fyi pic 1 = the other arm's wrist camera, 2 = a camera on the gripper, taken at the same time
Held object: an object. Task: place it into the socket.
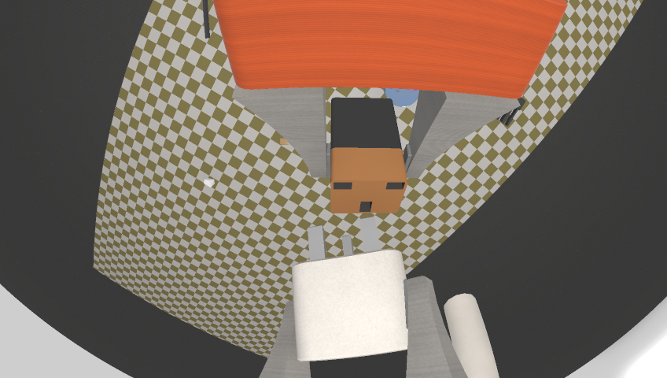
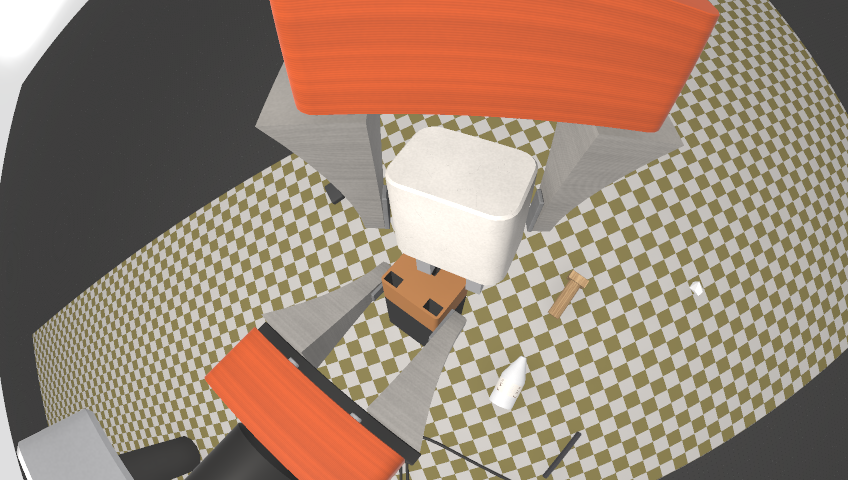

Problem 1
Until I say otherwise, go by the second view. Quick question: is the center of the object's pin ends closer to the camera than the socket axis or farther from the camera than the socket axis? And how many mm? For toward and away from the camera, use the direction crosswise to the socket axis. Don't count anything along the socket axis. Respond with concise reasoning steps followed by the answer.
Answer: The second view: tip at (459, 261), socket at (426, 277)
The first view: tip at (344, 232), socket at (367, 198)
Let g be the gap along the axis, d the offset away from the second view's camera, and s the offset to the right in the second view
s ≈ 13.6 mm
In the second view it looks 7.3 mm out along the axis: 0.45 g + 0.89 d - 0.08 s = 7.3
In the first view it looks 14.4 mm out along the axis: 0.85 g + 0.49 d + 0.21 s = 14.4
Solving: g = 11.5 mm, d = 3.6 mm
So: farther, 3.6 mm
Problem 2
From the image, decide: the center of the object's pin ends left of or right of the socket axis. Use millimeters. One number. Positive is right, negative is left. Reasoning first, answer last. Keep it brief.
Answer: Tip at (459, 261), socket at (426, 277)
Gap along the axis ≈ 11.5 mm
Pushed straight in, it lands at (457, 273)
Its miss has a component of 30.3 px right
Scale that way ≈ 2.23 px/mm
Offset = 30.3 / 2.23 = 13.6 mm
So: 13.6
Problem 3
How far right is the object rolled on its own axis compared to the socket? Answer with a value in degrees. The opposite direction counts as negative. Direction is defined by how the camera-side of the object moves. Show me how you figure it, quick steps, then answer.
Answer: Across its tip, its midline runs from (429, 249) to (490, 273)
Matched to the socket, that would run from (432, 245) to (487, 278)
So it's rolled about 11° right
So: 11
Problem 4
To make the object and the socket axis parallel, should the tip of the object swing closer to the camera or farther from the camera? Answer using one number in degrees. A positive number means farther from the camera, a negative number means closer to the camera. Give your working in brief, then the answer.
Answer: Tip at (459, 261)
50 mm back along its center line: (462, 176)
If it were straight, that would be at (472, 185)
The difference has a component of 8.4 px farther from the camera
At about 2.33 px/mm, that's 8.4 / 2.33 = 3.6 mm
Its tail end leans asin(3.6 / 50) = 4° that way, so its tip points closer to the camera
So: 4
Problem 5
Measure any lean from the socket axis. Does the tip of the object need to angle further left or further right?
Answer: Further left
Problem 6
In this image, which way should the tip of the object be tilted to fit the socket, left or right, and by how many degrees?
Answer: Left, 4 degrees
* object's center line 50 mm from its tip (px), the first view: (358, 345)
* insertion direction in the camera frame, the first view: [0.00, -0.83, 0.56]
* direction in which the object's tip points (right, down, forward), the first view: [-0.09, -0.84, 0.53]
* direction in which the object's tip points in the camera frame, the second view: [0.05, 0.60, 0.80]
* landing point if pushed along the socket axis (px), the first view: (344, 209)
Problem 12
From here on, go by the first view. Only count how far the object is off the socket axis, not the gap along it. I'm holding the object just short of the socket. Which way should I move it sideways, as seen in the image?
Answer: Right.
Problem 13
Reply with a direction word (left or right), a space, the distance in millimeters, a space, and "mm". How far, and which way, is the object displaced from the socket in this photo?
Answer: left 10.6 mm
